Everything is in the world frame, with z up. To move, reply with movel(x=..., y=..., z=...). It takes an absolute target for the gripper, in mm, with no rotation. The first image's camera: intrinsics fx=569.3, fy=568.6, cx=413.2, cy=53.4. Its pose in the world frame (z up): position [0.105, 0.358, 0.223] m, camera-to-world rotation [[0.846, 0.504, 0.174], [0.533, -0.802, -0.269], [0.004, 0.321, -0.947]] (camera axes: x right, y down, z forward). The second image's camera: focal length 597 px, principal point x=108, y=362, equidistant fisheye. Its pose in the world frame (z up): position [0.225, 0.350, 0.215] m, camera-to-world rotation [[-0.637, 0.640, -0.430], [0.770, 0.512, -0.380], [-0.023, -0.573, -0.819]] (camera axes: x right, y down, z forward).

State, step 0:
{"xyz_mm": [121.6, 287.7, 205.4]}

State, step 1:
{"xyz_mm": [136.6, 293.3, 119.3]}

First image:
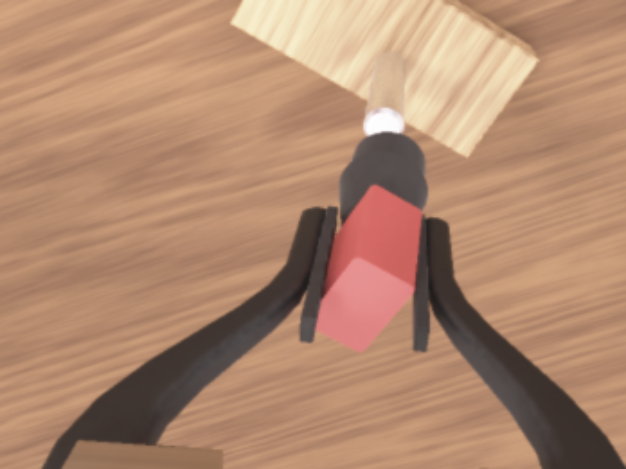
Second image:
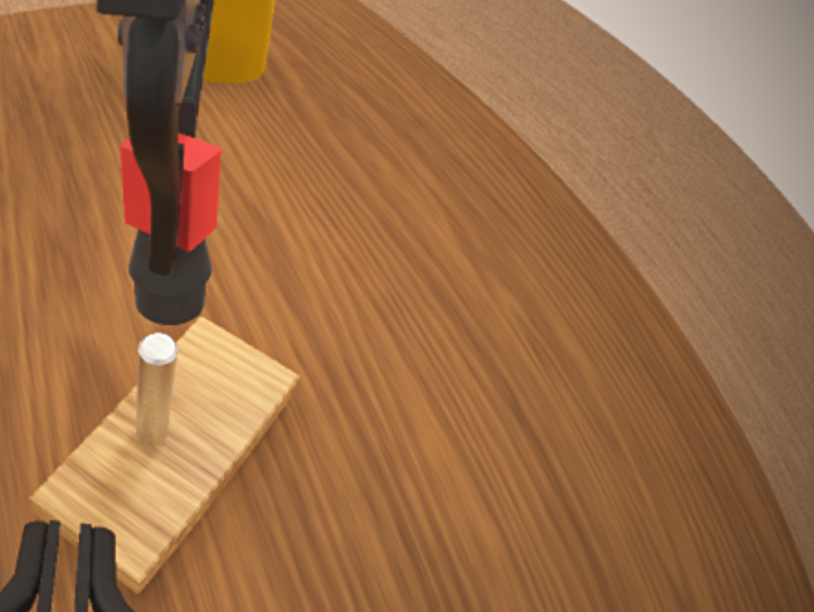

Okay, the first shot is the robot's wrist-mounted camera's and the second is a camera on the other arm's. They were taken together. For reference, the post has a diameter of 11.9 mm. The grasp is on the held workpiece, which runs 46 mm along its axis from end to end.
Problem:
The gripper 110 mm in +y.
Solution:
movel(x=136.6, y=403.3, z=119.3)
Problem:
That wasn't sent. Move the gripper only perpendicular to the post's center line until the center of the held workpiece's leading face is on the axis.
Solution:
movel(x=135.6, y=290.1, z=119.3)
